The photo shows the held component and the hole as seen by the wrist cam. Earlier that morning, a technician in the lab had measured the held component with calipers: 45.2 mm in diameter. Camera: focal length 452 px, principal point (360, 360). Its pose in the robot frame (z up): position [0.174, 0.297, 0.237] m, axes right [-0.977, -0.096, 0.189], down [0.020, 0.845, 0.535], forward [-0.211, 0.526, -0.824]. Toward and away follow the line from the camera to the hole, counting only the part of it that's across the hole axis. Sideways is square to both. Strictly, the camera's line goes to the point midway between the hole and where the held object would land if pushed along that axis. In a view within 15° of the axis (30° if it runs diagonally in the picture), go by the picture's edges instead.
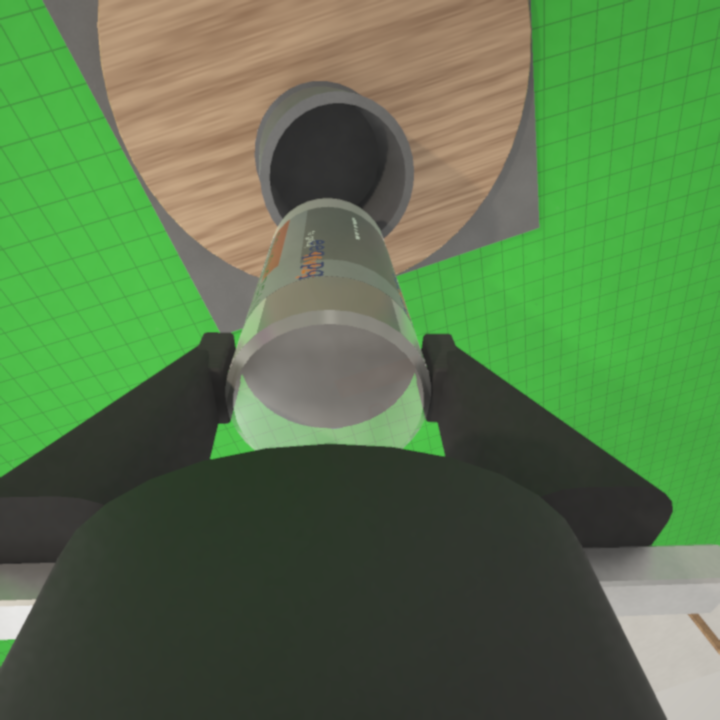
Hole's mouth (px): (339, 181)
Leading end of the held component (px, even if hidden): (328, 256)
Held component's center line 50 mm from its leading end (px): (329, 312)
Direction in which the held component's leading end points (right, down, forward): [-0.06, -0.54, 0.84]
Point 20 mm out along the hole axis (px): (348, 193)
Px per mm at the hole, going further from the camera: 2.8
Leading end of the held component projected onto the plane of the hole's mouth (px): (327, 252)
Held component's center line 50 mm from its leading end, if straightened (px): (350, 312)
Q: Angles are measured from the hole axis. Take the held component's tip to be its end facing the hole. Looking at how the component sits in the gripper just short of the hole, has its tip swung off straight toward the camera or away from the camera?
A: Its tip has swung 4° away from the camera.
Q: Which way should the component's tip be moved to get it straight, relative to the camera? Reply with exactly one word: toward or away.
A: toward
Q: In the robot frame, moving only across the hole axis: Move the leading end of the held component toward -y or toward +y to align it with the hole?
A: -y
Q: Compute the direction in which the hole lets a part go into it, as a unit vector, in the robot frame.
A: [0.00, 0.00, -1.00]
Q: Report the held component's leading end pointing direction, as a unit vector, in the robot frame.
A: [-0.13, 0.00, -0.99]
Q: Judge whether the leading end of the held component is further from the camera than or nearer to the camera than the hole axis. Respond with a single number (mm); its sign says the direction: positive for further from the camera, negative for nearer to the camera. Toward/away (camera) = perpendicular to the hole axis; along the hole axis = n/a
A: 22.0
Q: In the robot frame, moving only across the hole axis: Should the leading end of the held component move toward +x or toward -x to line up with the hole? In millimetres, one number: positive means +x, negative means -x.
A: -2.9
